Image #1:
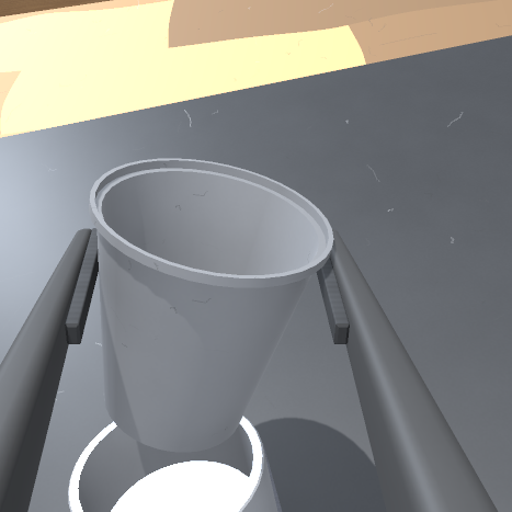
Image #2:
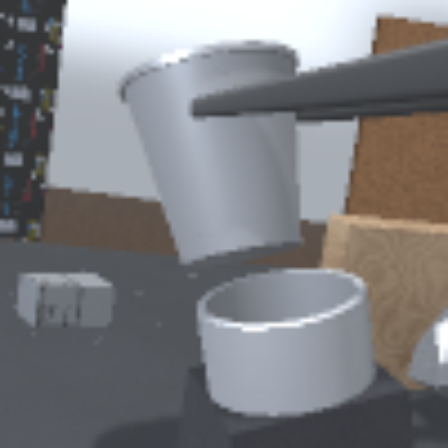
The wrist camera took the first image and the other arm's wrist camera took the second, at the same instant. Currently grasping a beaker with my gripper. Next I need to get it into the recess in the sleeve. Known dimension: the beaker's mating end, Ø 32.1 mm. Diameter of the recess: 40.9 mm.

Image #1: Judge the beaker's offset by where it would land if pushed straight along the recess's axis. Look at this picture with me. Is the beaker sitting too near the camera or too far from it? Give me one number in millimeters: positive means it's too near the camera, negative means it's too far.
-7 mm
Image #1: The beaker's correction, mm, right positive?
-6 mm
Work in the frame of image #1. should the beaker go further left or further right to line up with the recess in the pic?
further left
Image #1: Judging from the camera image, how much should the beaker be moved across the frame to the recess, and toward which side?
6 mm toward the left
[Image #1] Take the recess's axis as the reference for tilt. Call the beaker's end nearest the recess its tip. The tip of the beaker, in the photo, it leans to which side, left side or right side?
left
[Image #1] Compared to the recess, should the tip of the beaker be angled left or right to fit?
Right.
